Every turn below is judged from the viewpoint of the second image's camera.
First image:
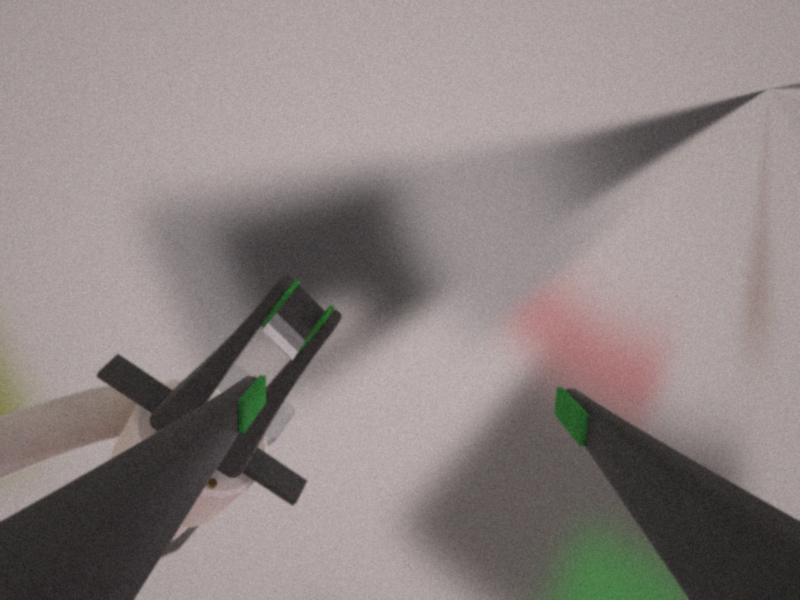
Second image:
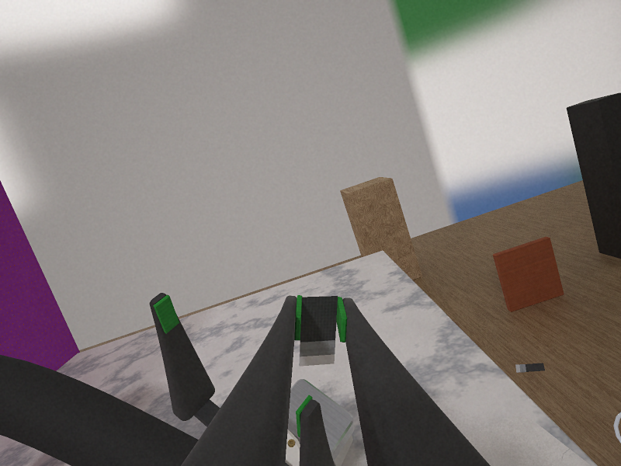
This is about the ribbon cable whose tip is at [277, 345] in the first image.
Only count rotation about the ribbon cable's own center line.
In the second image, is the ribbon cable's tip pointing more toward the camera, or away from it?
away
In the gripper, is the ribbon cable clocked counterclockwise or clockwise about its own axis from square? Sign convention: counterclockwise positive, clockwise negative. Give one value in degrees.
13
